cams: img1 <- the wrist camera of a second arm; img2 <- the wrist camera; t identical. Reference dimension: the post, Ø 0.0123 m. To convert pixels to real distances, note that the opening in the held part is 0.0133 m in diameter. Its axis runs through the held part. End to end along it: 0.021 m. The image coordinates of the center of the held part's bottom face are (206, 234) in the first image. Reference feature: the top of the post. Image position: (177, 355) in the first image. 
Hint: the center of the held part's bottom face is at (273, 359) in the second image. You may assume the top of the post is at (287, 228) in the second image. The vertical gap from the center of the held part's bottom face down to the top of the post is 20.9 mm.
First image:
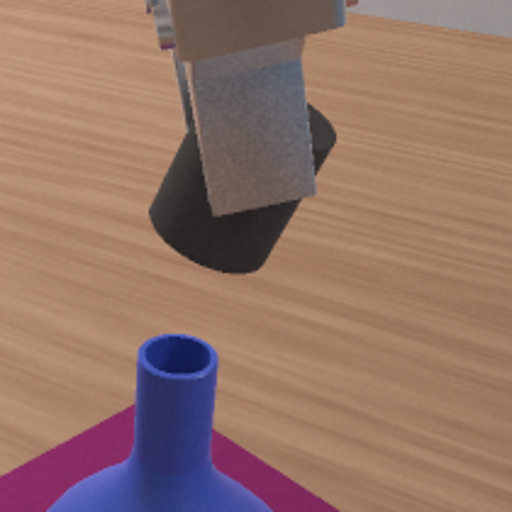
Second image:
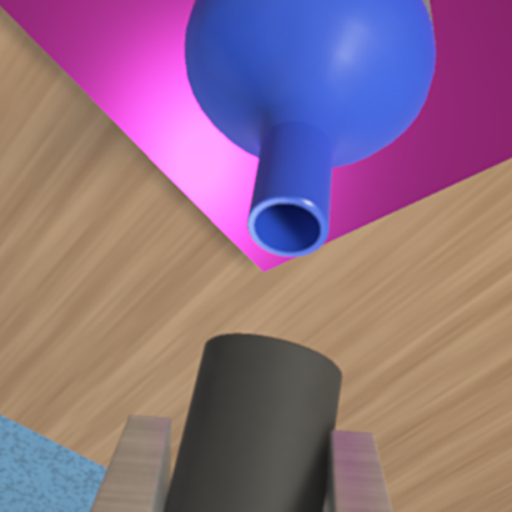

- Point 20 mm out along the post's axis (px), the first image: (185, 241)
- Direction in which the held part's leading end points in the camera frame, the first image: [-0.32, 0.77, 0.56]
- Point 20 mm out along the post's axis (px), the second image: (274, 338)
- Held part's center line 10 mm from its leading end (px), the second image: (257, 442)
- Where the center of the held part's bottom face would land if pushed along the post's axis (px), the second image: (286, 242)
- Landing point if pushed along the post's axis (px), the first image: (197, 354)

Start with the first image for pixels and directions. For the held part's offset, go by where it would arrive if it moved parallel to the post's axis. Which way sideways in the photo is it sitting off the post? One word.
right

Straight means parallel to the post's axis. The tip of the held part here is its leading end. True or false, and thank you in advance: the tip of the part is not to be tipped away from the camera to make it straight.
True

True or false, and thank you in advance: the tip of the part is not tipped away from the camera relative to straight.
False

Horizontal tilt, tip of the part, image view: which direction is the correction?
Right
